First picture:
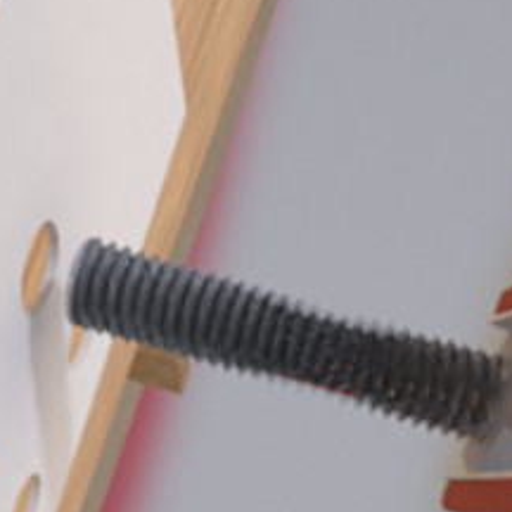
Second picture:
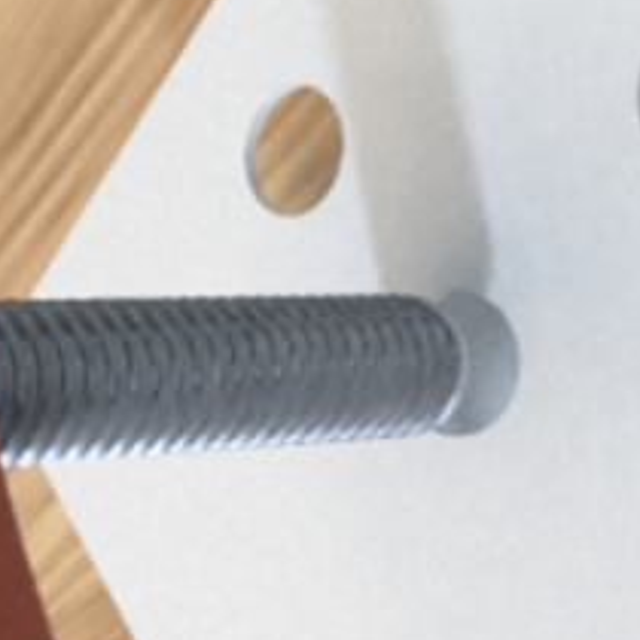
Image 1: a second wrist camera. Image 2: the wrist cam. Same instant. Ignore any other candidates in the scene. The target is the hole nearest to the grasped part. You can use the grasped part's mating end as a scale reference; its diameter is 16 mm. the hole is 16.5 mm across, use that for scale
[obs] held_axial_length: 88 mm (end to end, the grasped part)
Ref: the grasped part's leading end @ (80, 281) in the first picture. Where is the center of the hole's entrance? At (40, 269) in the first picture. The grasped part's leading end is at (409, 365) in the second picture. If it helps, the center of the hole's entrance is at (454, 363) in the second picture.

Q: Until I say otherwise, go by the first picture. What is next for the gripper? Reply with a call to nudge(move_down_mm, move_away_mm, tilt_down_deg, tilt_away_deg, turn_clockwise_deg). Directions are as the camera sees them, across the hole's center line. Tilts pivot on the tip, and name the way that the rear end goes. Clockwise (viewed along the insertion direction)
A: nudge(0.0, -0.1, 0, 0, 0)
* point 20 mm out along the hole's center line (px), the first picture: (152, 301)
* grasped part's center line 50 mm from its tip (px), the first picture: (362, 363)
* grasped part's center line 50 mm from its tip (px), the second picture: (42, 381)
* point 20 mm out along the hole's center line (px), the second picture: (326, 369)
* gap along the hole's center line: 7 mm
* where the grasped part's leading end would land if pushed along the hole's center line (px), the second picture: (454, 362)
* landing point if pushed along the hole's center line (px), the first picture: (41, 269)
